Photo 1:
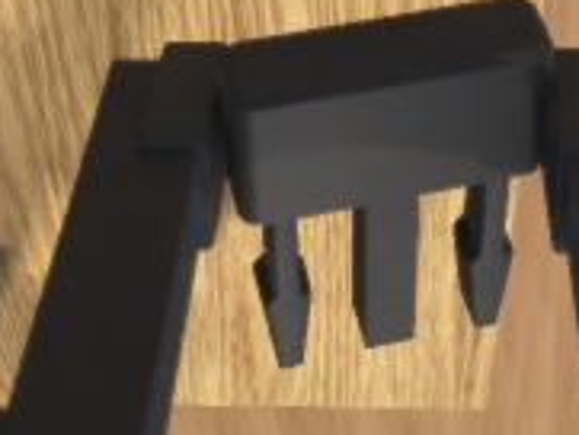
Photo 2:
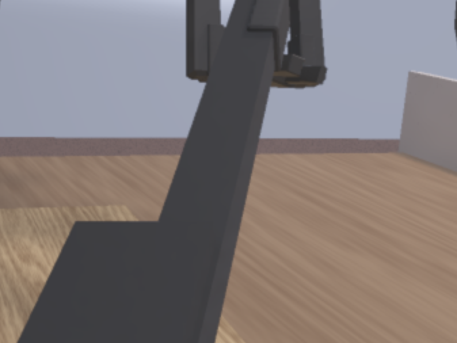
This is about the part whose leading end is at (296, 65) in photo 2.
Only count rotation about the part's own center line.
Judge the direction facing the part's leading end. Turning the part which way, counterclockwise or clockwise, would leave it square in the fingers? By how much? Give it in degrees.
15 degrees counterclockwise
